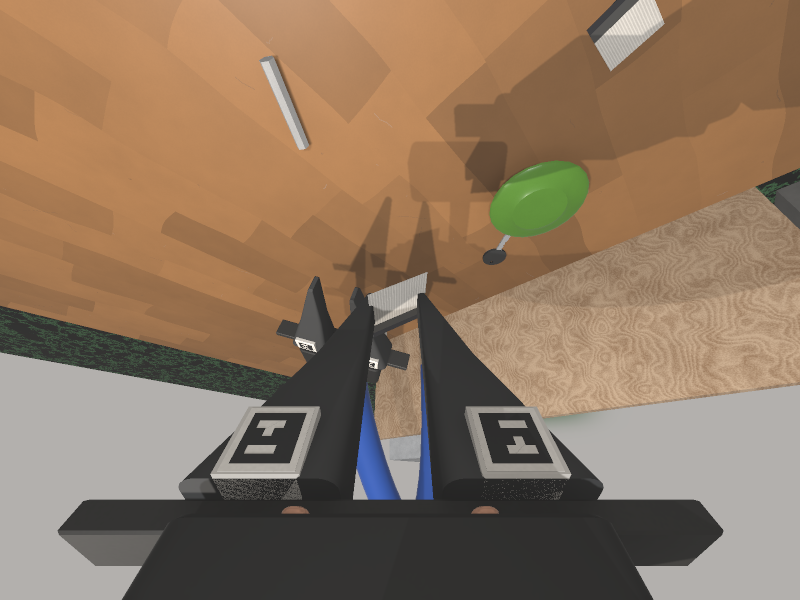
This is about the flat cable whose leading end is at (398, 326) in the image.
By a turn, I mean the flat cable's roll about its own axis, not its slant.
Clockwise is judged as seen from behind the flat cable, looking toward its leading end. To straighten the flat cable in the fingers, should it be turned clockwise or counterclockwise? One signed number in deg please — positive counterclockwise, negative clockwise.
-28

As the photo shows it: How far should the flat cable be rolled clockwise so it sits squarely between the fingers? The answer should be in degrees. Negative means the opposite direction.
+28

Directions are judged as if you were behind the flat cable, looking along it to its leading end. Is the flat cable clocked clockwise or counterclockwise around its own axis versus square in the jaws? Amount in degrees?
28° counterclockwise
